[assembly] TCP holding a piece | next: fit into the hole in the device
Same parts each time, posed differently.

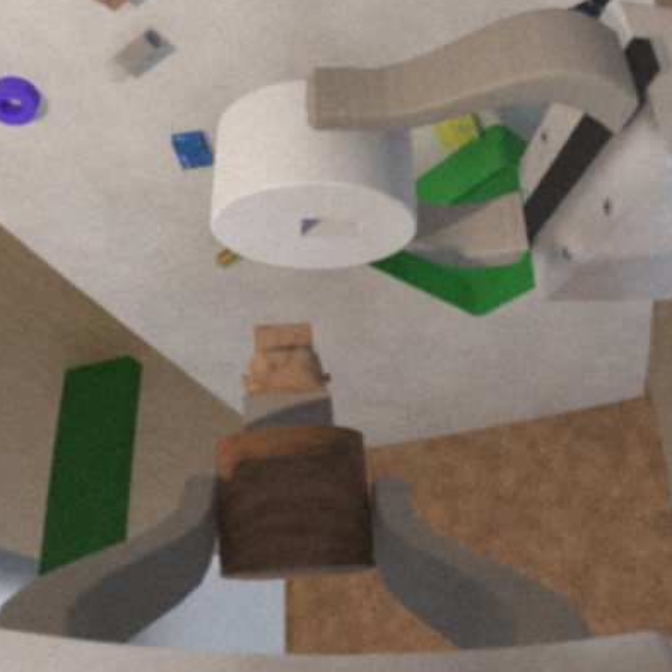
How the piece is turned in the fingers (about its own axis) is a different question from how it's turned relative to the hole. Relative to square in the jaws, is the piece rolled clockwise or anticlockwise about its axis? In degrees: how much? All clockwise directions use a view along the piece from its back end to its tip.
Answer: 0 degrees
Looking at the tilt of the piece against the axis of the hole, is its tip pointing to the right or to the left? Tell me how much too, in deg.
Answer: Left, 5 degrees
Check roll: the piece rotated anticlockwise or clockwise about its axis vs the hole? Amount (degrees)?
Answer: 0 degrees
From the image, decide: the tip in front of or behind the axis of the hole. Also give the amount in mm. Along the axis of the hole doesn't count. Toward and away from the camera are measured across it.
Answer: In front, 1.2 mm
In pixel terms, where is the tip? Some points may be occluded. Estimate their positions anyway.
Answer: (282, 332)

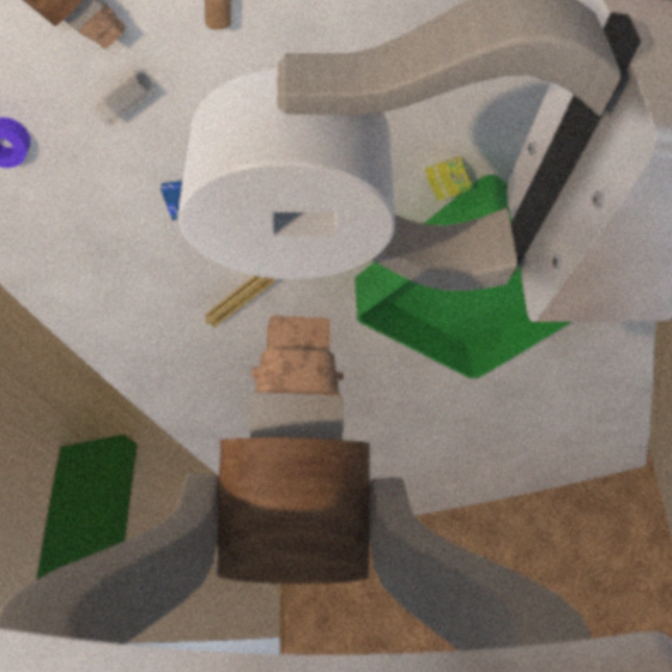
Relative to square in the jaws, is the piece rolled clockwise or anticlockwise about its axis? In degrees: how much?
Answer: Clockwise, 6 degrees
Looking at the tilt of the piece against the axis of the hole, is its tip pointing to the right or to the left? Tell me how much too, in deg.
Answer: Left, 1 degree
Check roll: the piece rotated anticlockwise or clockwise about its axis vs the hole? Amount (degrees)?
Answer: Clockwise, 6 degrees
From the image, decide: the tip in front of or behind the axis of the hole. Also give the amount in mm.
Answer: Behind, 1.6 mm
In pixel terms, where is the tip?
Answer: (297, 321)

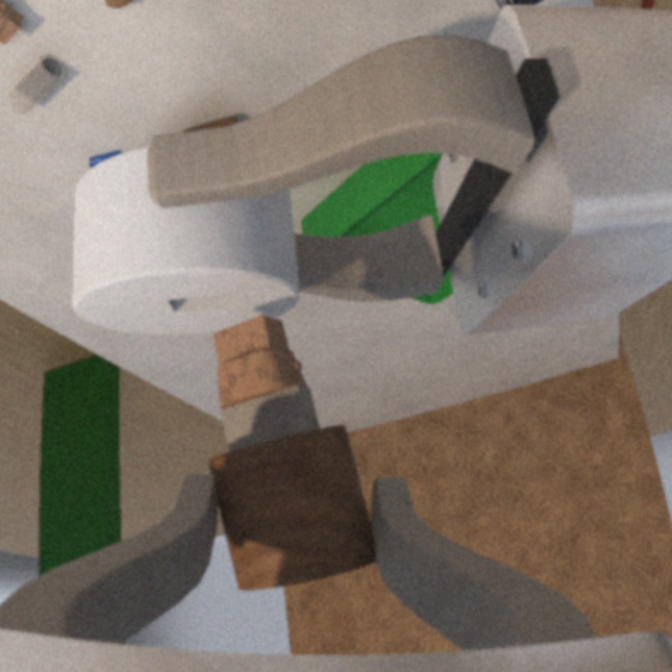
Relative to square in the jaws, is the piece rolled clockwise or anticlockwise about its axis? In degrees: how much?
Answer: Anticlockwise, 27 degrees
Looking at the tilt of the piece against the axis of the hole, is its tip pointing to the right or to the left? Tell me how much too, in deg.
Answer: Left, 9 degrees
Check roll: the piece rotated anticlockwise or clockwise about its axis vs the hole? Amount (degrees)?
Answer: Anticlockwise, 27 degrees
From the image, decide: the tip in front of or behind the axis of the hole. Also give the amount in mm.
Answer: In front, 1.1 mm
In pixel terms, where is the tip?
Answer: (247, 326)

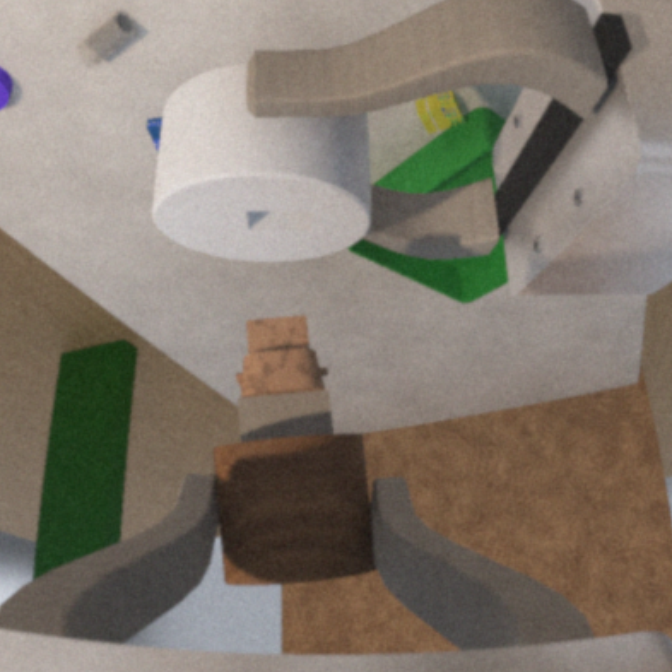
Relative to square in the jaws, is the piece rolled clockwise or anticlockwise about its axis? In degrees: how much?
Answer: 0 degrees
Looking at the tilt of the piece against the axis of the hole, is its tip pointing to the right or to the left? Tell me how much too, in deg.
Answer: Left, 6 degrees
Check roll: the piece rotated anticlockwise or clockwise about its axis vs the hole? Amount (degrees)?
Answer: 0 degrees
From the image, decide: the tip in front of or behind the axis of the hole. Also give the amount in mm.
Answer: In front, 0.2 mm
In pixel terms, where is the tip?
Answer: (276, 322)

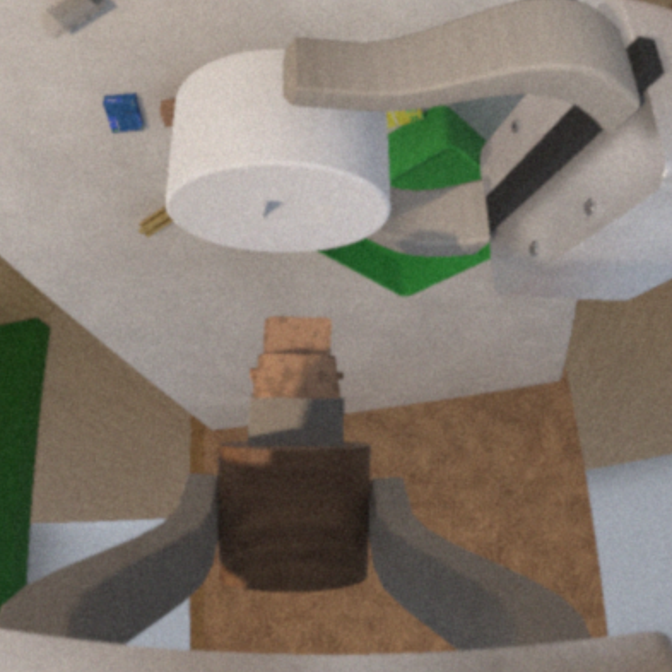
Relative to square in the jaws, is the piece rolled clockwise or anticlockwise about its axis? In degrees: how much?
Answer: Clockwise, 8 degrees
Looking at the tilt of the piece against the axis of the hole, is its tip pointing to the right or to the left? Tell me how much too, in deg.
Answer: 0 degrees
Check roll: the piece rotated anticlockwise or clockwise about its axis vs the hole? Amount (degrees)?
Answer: 0 degrees
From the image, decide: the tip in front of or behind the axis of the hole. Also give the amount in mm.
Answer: In front, 3.9 mm
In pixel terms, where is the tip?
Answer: (296, 318)

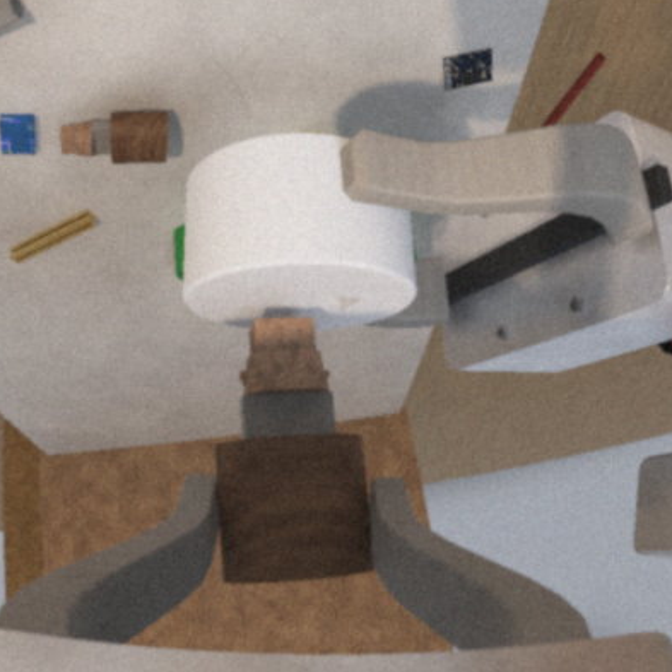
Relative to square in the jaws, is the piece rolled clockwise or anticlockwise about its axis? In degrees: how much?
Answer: Clockwise, 11 degrees
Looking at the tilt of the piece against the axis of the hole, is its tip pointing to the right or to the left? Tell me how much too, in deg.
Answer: Left, 3 degrees
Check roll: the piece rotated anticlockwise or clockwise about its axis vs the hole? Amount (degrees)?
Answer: Anticlockwise, 13 degrees
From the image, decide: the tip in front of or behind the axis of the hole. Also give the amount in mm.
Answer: Behind, 2.2 mm
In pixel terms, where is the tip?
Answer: (280, 323)
